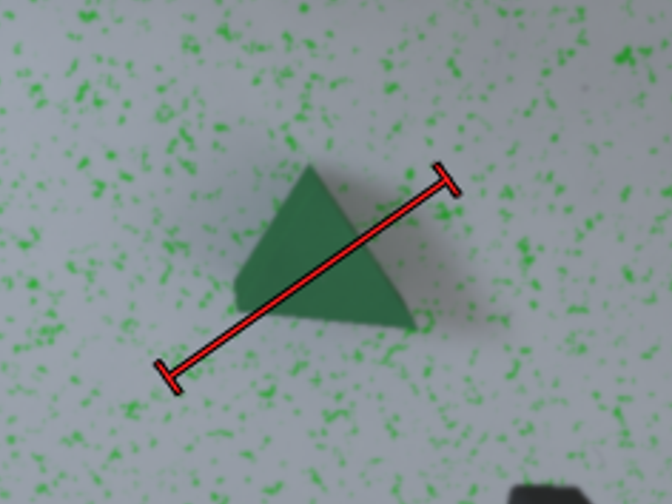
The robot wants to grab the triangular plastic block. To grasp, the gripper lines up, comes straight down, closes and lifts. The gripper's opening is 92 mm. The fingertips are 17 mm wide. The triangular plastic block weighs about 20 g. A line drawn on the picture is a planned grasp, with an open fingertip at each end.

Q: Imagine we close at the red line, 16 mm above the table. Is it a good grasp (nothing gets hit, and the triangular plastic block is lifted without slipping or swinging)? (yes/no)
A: yes
